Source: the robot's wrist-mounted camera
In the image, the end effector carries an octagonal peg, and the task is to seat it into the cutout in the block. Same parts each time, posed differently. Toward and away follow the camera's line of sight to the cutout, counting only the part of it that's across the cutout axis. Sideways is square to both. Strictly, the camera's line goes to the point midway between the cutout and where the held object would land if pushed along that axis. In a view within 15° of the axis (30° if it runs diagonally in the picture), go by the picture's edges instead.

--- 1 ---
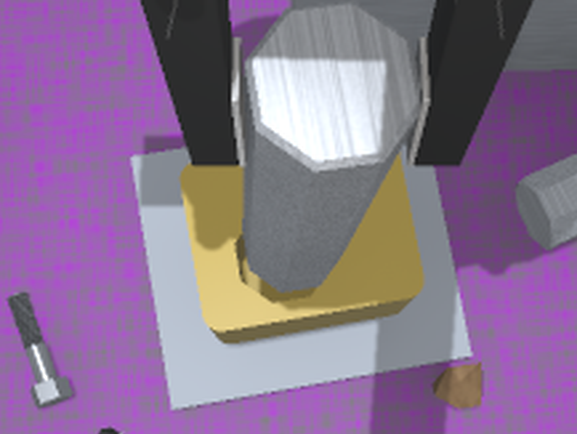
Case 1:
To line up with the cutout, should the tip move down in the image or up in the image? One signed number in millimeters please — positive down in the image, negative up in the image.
-3.3

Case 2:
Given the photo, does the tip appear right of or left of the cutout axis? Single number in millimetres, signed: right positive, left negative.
2.7
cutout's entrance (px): [283, 254]

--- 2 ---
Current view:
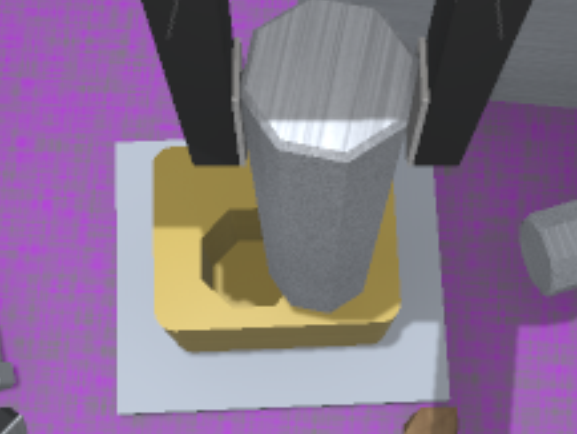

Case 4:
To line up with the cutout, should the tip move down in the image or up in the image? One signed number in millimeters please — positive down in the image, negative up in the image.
-4.5

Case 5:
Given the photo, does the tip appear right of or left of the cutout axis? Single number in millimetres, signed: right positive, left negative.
20.2
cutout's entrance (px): [251, 257]

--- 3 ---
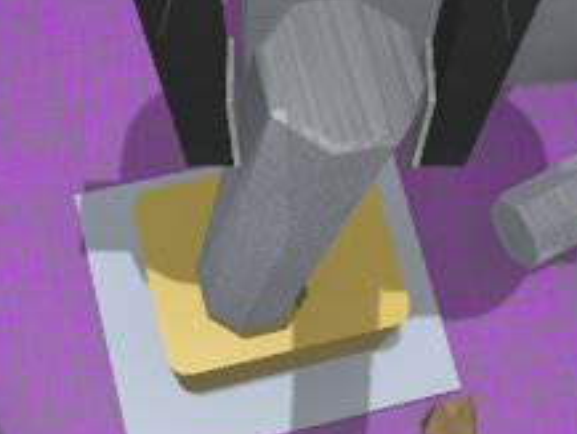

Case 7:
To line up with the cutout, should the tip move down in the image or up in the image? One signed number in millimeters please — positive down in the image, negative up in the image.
-0.9

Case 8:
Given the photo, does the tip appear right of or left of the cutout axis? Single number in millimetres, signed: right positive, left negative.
-1.9
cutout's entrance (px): [253, 285]

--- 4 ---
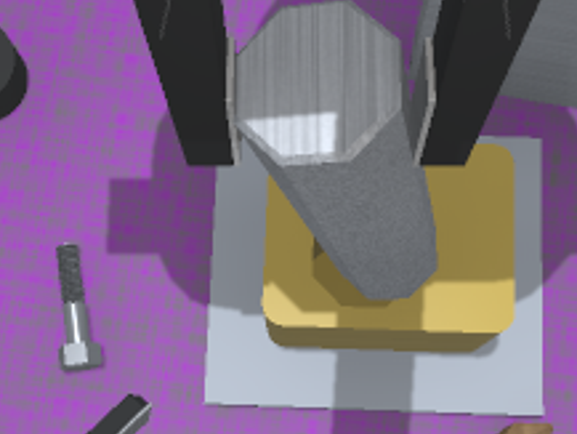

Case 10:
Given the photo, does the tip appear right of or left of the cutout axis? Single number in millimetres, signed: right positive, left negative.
6.2
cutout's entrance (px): [364, 256]

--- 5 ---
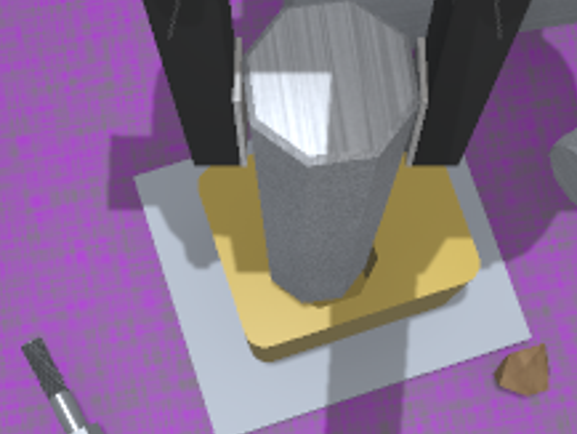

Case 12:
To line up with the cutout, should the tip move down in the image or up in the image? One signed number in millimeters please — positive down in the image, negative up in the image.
-1.7

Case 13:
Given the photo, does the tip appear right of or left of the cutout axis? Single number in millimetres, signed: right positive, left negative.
-2.5
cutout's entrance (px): [322, 254]

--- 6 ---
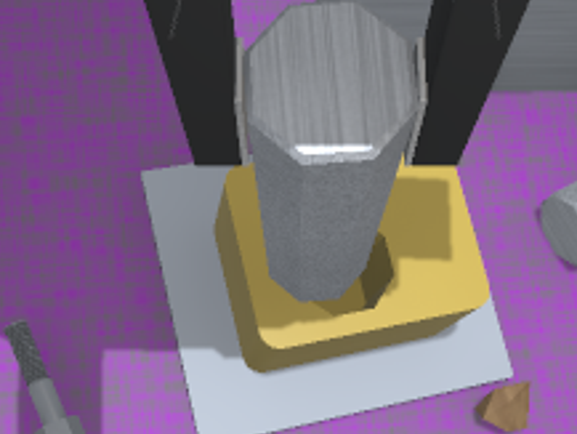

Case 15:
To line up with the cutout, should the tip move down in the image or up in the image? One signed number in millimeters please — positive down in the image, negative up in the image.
0.1

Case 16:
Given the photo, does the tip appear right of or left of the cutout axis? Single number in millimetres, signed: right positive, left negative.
-9.6
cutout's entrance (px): [342, 263]
